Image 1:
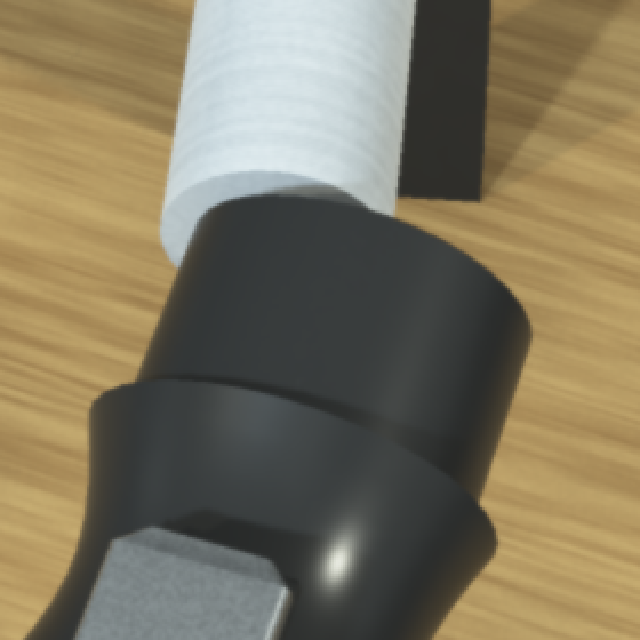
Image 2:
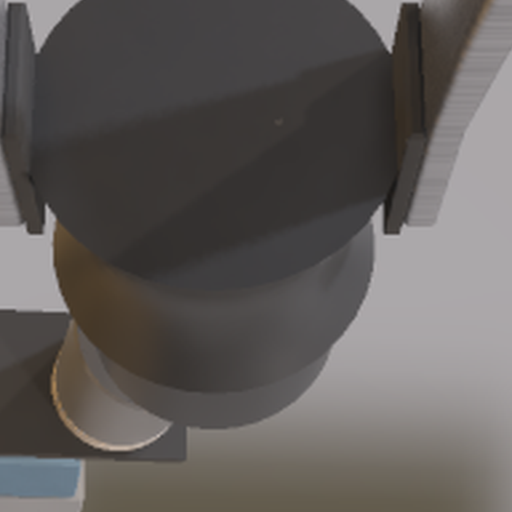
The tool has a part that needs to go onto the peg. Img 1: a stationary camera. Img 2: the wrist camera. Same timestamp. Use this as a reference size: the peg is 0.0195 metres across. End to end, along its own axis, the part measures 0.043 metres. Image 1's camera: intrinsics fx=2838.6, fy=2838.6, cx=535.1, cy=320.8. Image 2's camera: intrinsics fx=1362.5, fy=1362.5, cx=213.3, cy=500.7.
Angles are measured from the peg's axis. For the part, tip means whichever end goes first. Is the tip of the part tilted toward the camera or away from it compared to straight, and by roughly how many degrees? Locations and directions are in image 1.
Toward the camera, 11°
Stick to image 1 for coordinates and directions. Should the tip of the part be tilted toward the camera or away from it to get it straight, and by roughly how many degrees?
Away from the camera, 11°
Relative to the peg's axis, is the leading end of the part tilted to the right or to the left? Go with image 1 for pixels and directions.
right
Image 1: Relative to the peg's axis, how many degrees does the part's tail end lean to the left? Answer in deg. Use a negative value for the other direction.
12
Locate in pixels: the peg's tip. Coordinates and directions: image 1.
[275, 242]
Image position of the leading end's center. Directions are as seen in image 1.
[363, 287]
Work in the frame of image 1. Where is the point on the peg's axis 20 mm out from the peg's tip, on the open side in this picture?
[250, 441]
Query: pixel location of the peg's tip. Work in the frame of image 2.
[206, 259]
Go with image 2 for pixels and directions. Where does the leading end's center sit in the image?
[213, 314]
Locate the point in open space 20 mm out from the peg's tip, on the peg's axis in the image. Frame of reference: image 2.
[236, 216]
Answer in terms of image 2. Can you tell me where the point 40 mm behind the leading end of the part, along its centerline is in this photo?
[213, 135]
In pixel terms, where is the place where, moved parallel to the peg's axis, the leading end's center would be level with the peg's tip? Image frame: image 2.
[208, 321]
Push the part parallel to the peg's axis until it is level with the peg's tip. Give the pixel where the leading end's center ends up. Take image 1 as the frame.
[367, 246]
